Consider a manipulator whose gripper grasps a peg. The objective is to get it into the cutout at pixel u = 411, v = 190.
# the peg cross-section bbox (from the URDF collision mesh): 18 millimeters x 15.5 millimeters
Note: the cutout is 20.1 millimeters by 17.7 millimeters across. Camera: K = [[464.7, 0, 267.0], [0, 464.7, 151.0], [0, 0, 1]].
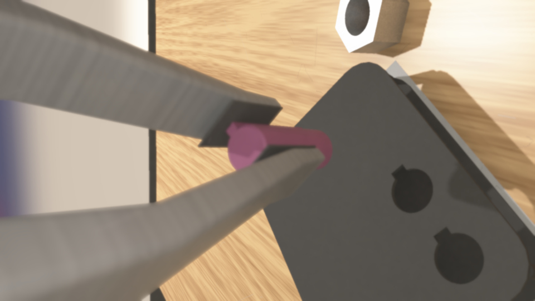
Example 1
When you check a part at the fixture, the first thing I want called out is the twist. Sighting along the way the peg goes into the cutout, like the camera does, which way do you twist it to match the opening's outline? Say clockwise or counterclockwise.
clockwise
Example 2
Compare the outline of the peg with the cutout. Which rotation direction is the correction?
Clockwise
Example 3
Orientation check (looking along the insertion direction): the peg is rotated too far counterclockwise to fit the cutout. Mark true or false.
True
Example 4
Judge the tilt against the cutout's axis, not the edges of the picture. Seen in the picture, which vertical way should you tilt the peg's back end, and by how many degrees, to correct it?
Up, 9°
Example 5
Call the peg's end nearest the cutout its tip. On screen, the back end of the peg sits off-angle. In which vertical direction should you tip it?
Up
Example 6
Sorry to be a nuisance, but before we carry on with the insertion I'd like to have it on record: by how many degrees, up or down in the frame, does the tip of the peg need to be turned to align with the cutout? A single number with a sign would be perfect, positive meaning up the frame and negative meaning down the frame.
-9°
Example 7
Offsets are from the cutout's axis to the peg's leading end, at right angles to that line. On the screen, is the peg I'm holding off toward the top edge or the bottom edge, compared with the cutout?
top
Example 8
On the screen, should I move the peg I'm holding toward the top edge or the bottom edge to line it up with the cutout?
bottom
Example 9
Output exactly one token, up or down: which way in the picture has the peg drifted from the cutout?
up
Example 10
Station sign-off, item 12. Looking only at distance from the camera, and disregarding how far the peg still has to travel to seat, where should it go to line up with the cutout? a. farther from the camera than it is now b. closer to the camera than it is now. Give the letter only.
b
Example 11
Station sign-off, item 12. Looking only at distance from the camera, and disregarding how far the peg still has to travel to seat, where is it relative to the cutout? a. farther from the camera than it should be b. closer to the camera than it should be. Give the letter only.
a
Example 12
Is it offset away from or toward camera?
Away
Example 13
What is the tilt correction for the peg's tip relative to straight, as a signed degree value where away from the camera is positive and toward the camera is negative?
-14°
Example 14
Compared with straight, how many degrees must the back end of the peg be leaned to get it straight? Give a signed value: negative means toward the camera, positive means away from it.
+14°
